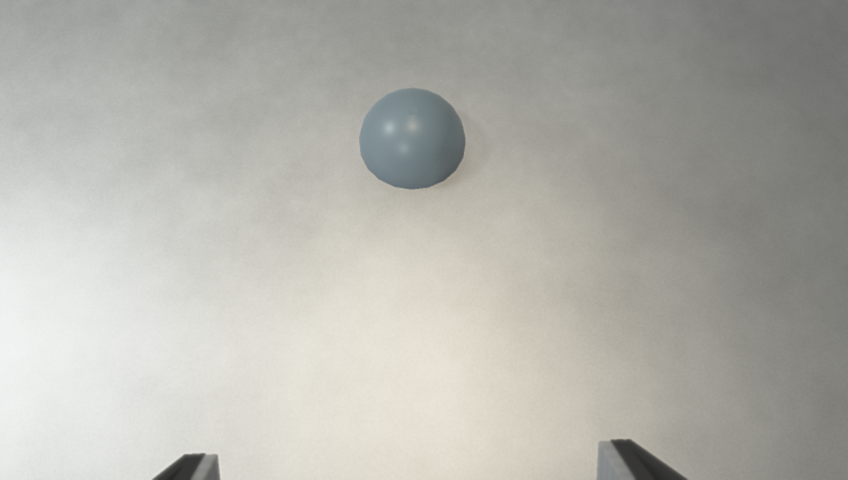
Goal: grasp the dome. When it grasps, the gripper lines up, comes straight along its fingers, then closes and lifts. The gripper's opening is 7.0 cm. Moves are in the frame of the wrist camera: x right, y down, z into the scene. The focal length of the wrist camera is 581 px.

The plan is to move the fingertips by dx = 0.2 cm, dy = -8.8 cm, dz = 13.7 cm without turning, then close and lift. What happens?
It slips out as the fingers close.

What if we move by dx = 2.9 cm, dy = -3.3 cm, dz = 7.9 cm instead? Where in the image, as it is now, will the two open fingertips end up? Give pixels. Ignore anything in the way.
[397, 277] and [613, 272]

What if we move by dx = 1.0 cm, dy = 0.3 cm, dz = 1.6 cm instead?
[295, 464] and [622, 452]

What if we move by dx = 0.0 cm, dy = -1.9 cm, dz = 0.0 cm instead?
[221, 381] and [596, 370]

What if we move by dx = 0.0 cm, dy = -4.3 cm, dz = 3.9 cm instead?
[275, 245] and [550, 239]

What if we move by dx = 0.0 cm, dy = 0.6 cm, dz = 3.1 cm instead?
[267, 453] and [557, 444]
